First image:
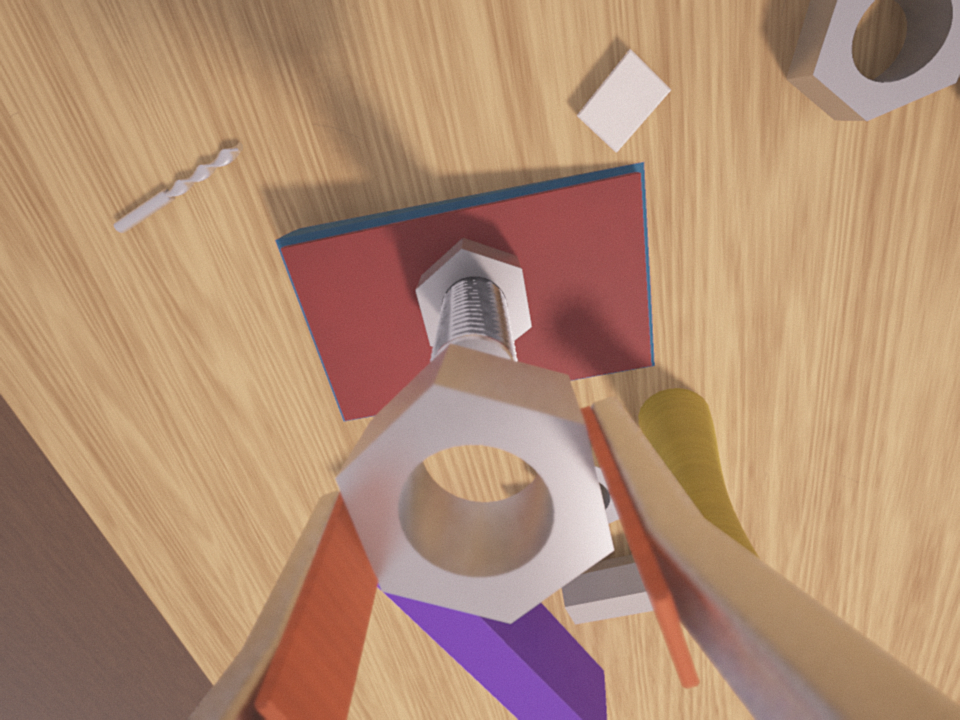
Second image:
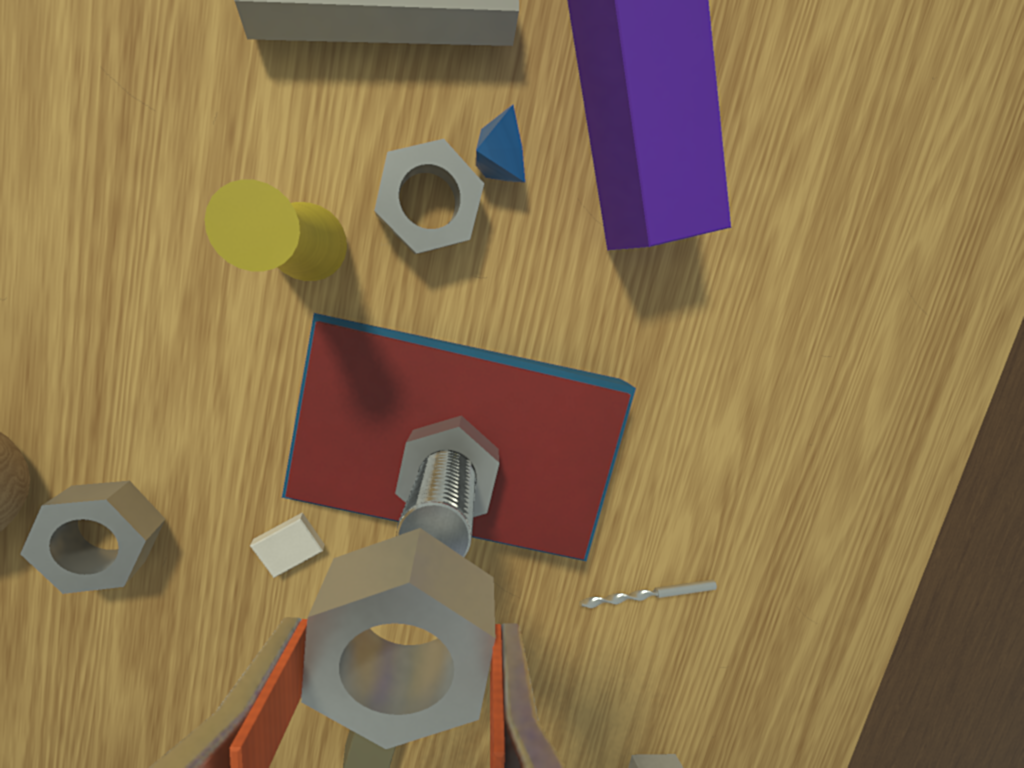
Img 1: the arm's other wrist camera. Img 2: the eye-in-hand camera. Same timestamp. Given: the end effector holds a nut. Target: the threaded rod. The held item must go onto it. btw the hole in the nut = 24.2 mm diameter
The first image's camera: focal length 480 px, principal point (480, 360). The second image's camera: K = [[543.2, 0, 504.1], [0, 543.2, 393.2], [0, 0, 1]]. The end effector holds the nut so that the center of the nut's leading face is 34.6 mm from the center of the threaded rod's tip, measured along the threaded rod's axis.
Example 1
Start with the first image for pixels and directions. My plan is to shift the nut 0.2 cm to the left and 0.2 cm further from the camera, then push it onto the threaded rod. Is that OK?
No. Swing the nut's rear end 3° to the right and 6° further from the camera, pivoting on its leading end. Then make that move, and guide it straight on.

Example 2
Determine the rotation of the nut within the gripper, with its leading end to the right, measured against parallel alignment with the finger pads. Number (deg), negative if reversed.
1

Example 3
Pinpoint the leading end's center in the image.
(482, 448)

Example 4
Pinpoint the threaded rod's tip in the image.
(473, 377)

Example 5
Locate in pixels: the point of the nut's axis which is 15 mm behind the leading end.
(477, 494)

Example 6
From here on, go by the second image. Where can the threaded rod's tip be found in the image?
(433, 538)

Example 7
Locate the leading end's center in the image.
(409, 605)

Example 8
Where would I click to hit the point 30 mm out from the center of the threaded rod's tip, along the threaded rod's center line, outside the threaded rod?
(421, 591)

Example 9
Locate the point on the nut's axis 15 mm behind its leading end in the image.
(400, 651)

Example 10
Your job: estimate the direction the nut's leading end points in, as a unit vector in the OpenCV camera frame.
[-0.04, -0.31, 0.95]

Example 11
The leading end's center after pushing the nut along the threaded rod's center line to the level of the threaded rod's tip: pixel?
(425, 541)

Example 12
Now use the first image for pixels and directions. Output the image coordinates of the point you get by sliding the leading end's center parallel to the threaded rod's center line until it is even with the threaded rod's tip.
(480, 370)
